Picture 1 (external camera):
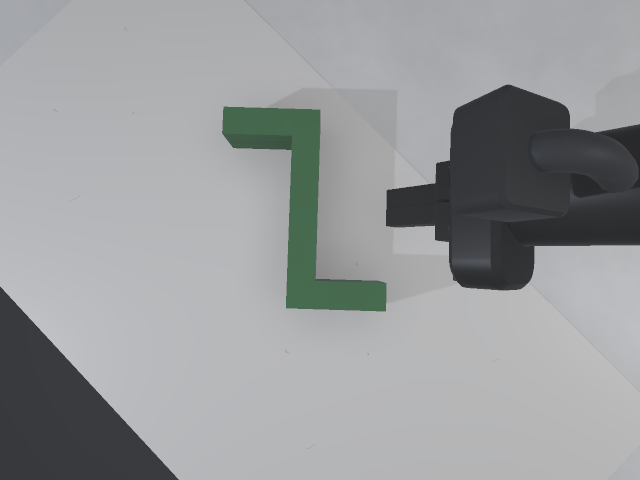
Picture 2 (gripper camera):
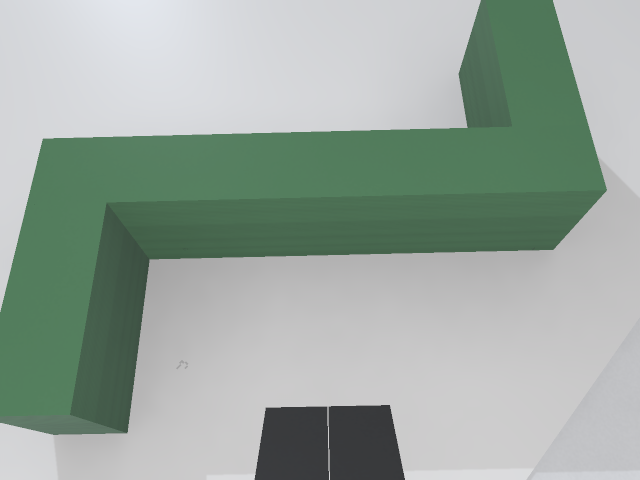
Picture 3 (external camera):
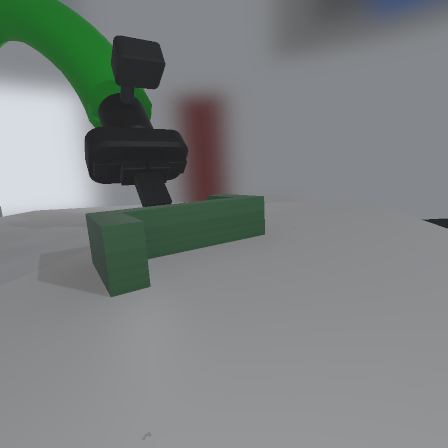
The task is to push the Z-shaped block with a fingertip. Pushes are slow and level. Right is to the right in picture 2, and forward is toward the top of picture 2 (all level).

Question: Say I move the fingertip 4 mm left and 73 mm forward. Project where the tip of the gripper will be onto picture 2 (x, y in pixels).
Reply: (310, 140)

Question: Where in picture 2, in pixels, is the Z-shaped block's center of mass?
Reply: (316, 198)

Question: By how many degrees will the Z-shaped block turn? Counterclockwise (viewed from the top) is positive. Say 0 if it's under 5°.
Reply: 0

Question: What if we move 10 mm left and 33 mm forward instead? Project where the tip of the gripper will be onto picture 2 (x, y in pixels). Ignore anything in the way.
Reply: (284, 281)

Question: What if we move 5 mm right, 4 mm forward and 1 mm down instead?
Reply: (351, 409)
